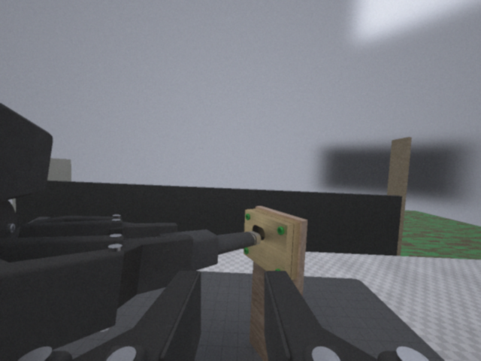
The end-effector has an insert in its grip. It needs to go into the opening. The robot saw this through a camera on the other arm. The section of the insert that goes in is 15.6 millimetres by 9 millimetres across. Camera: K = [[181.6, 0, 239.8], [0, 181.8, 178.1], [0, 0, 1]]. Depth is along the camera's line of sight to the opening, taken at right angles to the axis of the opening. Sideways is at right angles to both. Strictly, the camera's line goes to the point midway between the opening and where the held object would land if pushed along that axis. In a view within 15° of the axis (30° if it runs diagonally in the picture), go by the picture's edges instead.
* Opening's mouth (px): [258, 232]
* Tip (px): [255, 237]
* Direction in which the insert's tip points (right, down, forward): [0.82, 0.04, 0.57]
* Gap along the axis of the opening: 5.9 mm
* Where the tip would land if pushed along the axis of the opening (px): [260, 236]

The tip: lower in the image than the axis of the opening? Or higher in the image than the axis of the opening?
Lower

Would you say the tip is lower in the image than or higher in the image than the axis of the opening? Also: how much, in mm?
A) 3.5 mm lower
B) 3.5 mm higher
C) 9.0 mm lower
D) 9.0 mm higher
A

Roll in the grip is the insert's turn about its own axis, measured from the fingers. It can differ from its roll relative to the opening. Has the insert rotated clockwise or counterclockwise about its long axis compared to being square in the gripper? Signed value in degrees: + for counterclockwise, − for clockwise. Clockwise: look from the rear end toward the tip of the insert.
0

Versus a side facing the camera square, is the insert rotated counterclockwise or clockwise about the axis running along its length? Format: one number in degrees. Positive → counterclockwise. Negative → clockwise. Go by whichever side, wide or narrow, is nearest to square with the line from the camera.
-22

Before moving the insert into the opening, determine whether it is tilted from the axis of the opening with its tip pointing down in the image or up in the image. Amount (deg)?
Down, 1 degree

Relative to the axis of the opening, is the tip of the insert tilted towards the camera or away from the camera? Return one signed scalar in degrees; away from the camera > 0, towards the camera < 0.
2
